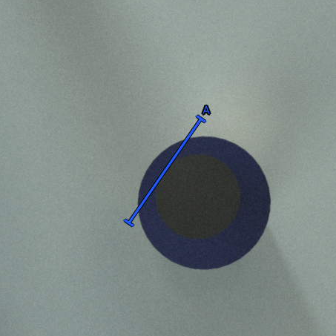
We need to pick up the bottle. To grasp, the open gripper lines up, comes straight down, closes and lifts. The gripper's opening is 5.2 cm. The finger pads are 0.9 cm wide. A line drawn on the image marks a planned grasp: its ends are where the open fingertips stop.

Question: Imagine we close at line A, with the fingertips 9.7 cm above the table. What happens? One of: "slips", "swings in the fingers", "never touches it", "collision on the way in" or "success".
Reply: slips
